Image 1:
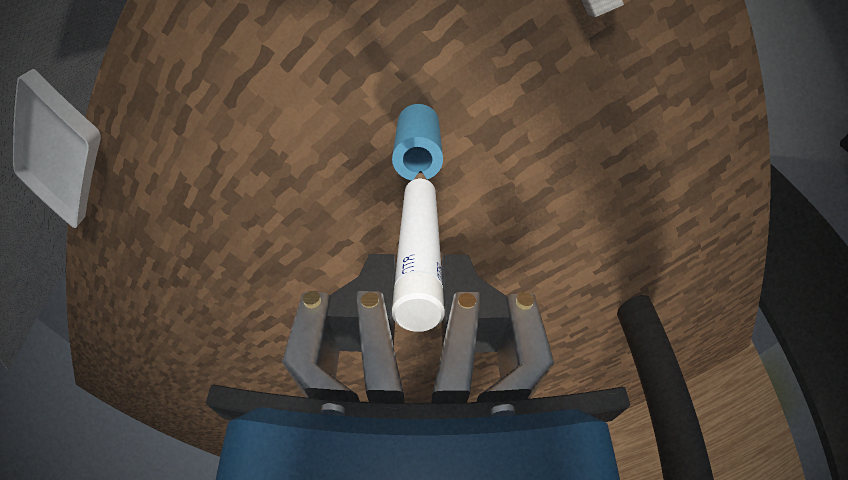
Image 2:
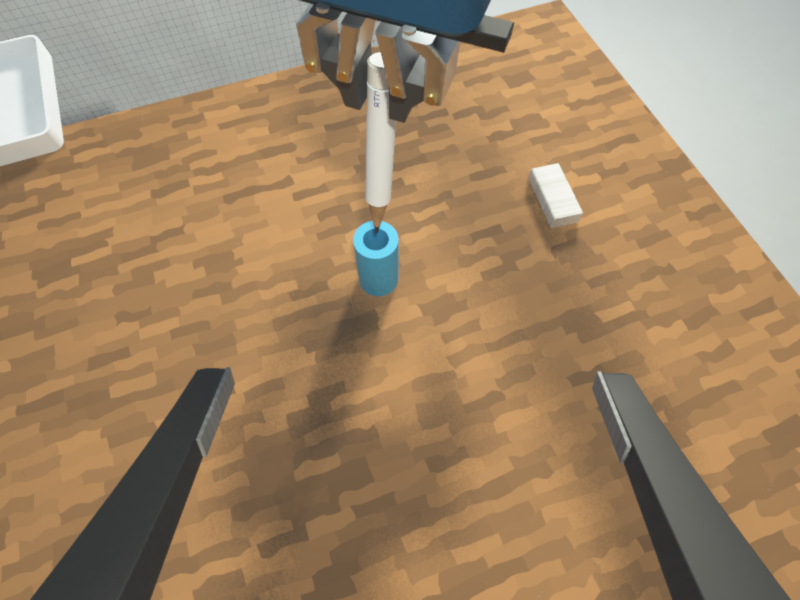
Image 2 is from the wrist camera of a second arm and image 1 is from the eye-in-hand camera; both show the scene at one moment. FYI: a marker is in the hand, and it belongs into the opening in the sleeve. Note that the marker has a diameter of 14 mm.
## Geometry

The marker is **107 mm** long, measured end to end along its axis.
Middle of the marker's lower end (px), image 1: (420, 172)
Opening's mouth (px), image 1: (417, 159)
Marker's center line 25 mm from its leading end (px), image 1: (420, 190)
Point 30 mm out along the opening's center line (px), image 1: (417, 190)
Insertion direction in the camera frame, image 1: [-0.01, -0.68, 0.74]
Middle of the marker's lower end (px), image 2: (376, 232)
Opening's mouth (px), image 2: (375, 239)
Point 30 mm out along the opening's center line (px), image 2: (373, 210)
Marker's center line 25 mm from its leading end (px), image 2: (378, 201)
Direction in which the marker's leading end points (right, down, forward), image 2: [-0.06, 0.59, 0.81]
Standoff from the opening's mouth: 10.6 mm
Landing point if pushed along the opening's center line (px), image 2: (377, 242)
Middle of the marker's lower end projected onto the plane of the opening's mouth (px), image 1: (420, 162)
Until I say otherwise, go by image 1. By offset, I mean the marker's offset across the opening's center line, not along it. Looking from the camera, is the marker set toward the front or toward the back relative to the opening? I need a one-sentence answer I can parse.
It is set toward the back.
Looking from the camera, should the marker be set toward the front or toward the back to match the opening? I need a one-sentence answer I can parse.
It should be set toward the front.
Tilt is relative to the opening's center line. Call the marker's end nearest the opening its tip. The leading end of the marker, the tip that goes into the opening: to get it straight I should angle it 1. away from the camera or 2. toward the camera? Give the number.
2
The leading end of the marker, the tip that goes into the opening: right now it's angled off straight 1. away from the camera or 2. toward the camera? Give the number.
1
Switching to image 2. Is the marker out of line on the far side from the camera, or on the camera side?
On the camera side, 2.0 mm.
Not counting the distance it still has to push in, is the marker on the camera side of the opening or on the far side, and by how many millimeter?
On the camera side, 2.0 mm.
